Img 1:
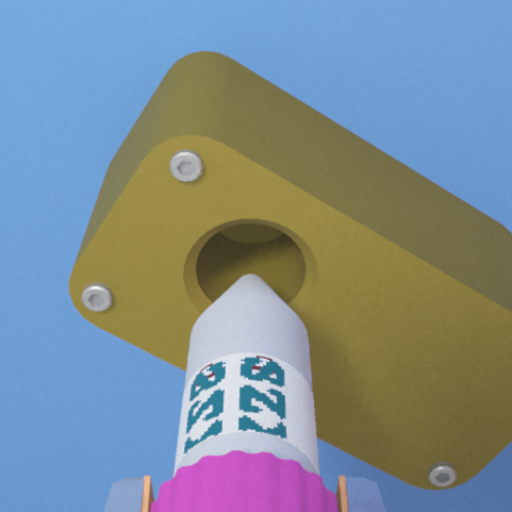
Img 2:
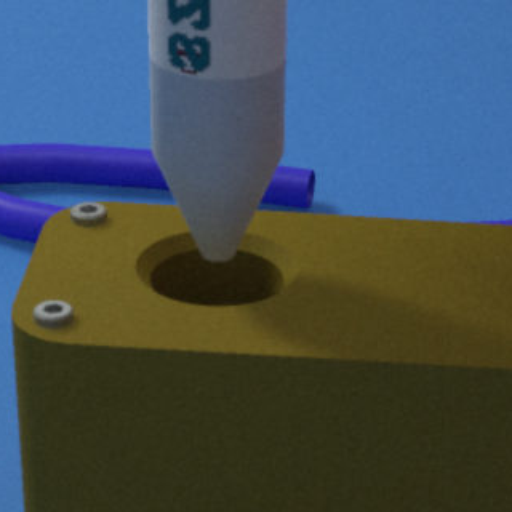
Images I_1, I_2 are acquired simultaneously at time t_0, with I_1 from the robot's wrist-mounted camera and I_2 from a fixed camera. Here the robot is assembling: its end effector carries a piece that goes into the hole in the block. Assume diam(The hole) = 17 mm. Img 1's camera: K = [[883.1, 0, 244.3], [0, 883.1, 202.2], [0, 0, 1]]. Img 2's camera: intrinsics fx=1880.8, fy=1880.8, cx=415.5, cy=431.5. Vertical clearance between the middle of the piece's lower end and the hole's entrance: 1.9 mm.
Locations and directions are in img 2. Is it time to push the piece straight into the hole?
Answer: Yes. It's lined up and straight, so push it straight in.
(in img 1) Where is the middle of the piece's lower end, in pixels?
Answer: (250, 285)
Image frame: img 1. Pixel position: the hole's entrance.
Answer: (250, 277)
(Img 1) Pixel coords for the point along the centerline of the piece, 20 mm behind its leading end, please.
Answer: (248, 370)
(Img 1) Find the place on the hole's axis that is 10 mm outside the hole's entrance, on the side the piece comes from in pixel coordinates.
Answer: (249, 316)
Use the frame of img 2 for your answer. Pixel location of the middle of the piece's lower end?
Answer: (218, 254)
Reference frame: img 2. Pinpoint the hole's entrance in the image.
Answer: (217, 266)
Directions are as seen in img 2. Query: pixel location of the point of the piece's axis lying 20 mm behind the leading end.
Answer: (218, 106)
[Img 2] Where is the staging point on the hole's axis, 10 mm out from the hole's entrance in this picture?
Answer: (217, 195)
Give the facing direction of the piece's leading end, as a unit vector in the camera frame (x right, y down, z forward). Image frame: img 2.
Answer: [-0.06, 0.84, 0.54]
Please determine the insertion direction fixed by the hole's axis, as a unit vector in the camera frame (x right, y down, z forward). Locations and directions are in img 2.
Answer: [-0.06, 0.84, 0.54]
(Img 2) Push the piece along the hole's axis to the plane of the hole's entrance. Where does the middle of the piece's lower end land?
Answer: (218, 267)
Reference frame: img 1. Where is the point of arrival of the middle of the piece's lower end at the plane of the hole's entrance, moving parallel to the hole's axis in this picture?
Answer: (250, 278)
